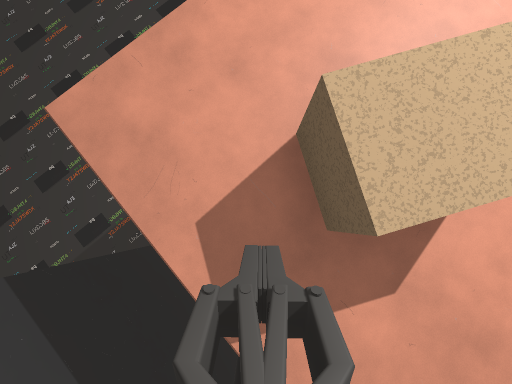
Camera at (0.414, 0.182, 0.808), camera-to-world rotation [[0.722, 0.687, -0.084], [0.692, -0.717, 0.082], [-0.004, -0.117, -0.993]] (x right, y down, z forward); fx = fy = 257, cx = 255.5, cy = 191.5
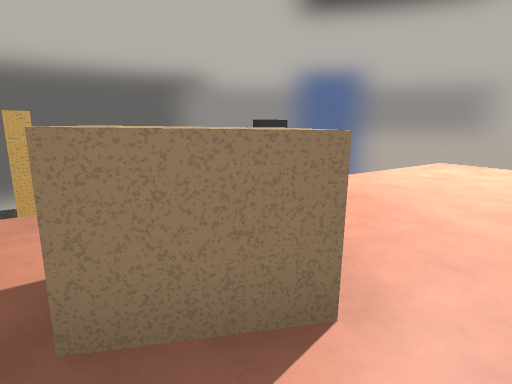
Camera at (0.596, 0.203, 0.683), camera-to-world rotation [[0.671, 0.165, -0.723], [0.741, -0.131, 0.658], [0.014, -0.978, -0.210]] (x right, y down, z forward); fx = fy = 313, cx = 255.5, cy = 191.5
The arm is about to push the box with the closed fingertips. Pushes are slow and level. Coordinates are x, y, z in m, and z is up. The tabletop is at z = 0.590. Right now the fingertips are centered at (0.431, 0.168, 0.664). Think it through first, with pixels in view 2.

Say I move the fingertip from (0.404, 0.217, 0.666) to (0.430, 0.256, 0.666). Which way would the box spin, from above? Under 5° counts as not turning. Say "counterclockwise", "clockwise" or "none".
Center of mass: (202, 212)
Path: (10, 156) to (113, 156)
The line of the push goes through the center of mass.
That leaves almost no lever to turn it.
Answer: none
